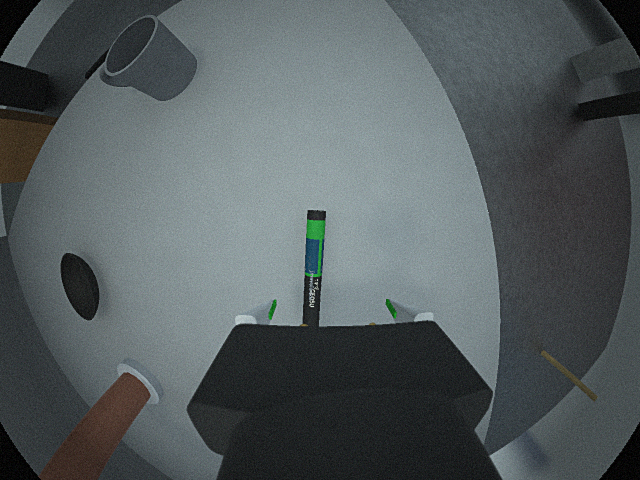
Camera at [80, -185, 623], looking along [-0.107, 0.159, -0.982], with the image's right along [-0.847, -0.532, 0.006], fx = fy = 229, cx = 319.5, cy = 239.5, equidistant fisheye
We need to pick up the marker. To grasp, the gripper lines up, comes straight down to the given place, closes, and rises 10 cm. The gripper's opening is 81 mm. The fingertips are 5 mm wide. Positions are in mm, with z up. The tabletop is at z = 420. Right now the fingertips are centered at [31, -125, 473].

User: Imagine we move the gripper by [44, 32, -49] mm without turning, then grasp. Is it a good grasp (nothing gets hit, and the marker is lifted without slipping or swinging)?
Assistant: No.

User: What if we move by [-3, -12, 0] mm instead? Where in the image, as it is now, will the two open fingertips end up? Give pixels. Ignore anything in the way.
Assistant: [288, 291] and [398, 290]

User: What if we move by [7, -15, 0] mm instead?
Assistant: [278, 282] and [390, 281]
